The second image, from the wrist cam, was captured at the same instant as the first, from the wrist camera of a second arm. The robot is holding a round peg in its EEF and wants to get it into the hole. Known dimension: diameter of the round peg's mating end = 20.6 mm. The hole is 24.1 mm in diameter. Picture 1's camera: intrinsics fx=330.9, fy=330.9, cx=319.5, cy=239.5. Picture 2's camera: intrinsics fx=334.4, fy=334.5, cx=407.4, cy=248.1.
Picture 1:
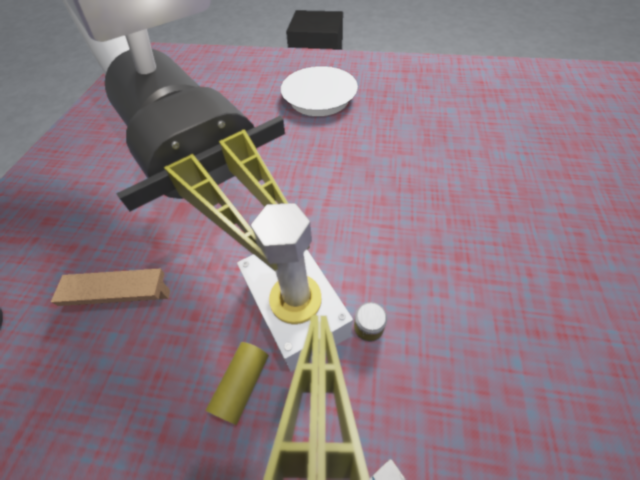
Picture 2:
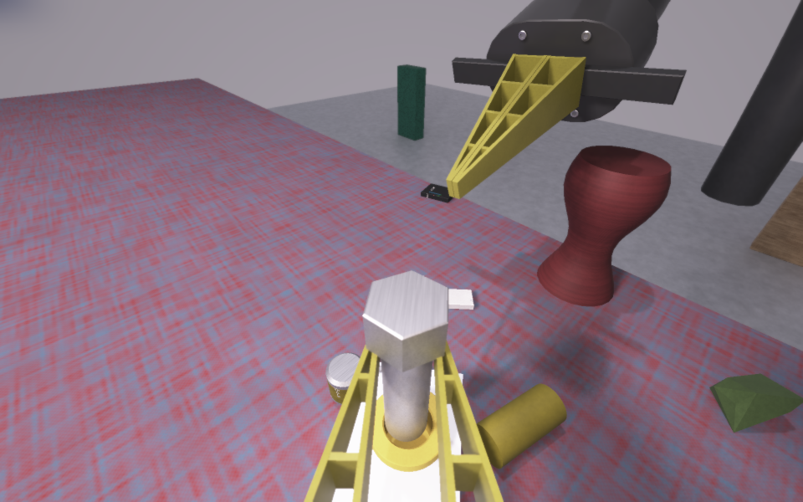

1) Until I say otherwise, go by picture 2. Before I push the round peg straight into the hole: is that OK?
Yes. It's lined up and straight, so guide it straight in.
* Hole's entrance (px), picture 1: (295, 296)
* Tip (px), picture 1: (296, 293)
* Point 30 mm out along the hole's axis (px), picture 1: (291, 276)
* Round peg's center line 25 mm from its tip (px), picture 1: (292, 277)
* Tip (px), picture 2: (406, 419)
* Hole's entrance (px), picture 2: (408, 421)
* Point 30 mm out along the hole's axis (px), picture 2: (409, 387)
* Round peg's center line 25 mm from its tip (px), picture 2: (406, 391)
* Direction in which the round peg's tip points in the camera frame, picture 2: [-0.01, 0.79, 0.61]
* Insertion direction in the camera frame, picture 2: [-0.01, 0.81, 0.59]
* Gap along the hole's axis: 2.3 mm
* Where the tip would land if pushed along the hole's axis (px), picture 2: (406, 421)
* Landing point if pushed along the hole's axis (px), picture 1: (296, 295)
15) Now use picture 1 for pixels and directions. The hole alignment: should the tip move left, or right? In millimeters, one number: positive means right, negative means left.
-1.0
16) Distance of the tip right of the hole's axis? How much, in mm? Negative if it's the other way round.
1.0
